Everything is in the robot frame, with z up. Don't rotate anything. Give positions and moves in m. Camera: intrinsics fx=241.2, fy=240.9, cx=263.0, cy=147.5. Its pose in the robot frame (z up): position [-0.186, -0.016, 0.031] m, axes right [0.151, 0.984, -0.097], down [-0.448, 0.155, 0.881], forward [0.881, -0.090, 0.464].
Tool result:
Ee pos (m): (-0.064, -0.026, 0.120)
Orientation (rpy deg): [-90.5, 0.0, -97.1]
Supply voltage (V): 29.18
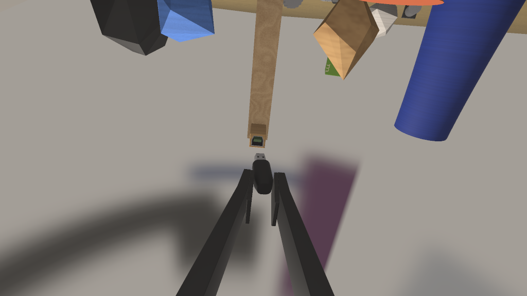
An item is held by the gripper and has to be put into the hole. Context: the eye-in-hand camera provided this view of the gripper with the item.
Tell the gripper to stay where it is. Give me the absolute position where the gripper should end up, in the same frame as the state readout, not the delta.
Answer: (-0.064, -0.026, 0.120)
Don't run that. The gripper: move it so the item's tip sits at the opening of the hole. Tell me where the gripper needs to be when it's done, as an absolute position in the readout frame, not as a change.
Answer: (-0.043, -0.032, 0.118)
